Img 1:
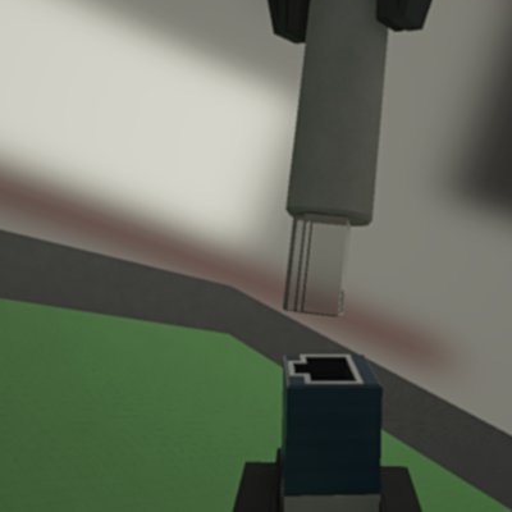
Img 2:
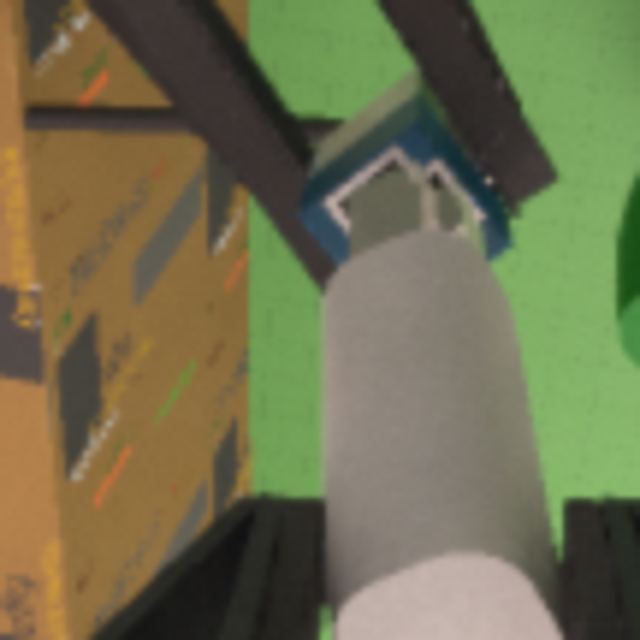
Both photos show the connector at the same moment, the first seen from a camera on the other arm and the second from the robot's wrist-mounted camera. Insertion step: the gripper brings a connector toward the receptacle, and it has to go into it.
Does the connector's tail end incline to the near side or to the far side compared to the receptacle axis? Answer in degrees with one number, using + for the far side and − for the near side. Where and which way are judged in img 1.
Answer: 12

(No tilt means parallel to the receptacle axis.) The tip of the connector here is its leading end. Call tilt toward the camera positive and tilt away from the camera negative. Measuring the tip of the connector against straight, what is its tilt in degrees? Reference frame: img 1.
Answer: +12°

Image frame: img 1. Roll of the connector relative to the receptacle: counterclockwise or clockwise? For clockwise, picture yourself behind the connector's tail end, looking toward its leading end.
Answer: Clockwise

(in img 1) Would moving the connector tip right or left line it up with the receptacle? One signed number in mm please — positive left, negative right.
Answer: -1.7

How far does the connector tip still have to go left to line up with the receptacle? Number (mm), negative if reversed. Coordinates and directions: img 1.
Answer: -1.7

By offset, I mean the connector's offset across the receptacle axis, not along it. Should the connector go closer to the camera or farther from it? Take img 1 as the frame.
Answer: Farther

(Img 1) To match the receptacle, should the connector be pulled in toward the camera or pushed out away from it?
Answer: Pushed out

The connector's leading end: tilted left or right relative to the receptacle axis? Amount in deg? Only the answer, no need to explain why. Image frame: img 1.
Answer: 5 degrees left

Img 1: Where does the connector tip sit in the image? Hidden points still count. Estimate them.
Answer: (319, 314)

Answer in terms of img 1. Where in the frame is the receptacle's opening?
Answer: (329, 368)

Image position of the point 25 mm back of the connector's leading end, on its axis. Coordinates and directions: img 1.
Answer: (335, 159)

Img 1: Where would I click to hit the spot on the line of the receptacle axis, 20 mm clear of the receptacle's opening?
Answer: (332, 242)

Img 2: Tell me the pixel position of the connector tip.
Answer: (412, 229)

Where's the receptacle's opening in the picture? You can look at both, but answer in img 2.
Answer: (405, 231)

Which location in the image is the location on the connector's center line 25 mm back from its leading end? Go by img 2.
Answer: (425, 377)

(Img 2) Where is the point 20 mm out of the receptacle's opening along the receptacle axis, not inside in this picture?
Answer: (404, 288)

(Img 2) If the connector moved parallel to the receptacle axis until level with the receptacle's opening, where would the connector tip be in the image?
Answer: (412, 206)

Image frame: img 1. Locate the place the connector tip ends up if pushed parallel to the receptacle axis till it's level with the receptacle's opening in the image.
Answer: (318, 371)

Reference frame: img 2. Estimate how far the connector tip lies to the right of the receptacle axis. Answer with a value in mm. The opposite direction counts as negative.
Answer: 0.6
